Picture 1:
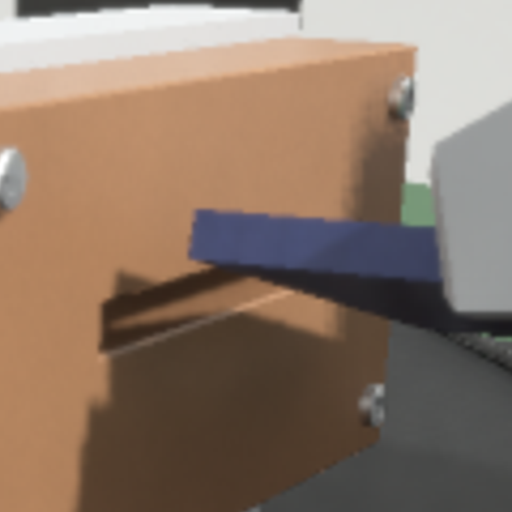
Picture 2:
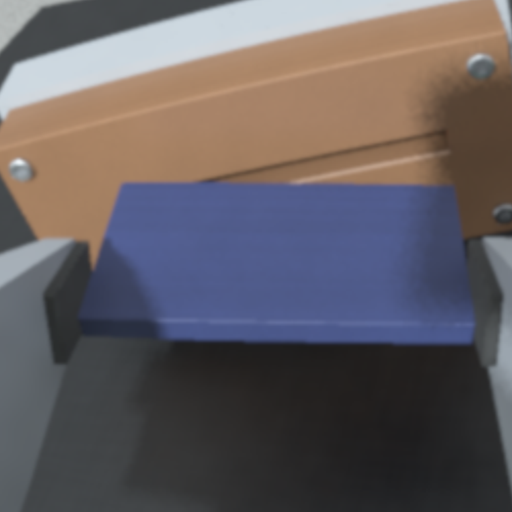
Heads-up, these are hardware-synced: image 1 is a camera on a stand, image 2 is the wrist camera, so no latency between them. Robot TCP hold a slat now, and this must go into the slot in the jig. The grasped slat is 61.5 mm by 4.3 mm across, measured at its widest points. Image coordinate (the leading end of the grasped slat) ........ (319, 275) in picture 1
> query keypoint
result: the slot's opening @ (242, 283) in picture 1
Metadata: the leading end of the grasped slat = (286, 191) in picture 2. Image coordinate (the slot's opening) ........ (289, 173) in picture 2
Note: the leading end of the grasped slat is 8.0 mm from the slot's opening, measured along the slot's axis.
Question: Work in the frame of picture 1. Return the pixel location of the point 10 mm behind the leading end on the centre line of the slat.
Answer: (416, 284)
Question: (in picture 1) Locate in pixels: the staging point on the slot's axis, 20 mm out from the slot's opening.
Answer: (435, 306)
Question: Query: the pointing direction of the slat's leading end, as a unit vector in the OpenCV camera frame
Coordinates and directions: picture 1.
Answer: [-0.84, -0.18, 0.50]
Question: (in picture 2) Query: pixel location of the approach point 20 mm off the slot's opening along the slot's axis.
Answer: (285, 241)
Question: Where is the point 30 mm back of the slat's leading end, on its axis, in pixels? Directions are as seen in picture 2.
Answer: (276, 305)
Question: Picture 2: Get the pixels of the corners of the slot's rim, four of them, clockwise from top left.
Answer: (137, 196), (446, 131), (450, 151), (145, 213)
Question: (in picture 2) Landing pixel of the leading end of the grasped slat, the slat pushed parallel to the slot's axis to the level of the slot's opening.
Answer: (287, 166)
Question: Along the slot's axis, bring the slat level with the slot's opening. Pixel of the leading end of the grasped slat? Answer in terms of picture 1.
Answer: (244, 267)
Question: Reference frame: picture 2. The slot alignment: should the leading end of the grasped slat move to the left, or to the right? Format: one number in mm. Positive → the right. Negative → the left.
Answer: 0.4
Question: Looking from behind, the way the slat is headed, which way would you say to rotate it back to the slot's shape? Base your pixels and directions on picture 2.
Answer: Counterclockwise.
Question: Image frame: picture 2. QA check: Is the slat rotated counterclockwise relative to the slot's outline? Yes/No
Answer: No
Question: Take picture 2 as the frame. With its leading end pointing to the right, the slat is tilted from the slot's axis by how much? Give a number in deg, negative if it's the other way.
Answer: 1
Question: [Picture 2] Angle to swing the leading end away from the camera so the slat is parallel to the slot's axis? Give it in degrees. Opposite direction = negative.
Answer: -1
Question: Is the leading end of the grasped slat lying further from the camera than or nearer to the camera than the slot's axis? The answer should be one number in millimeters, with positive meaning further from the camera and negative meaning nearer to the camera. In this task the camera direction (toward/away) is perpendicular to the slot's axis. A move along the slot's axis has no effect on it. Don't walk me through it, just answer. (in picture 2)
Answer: -1.6
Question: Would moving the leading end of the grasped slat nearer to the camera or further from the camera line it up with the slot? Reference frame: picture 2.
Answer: Further
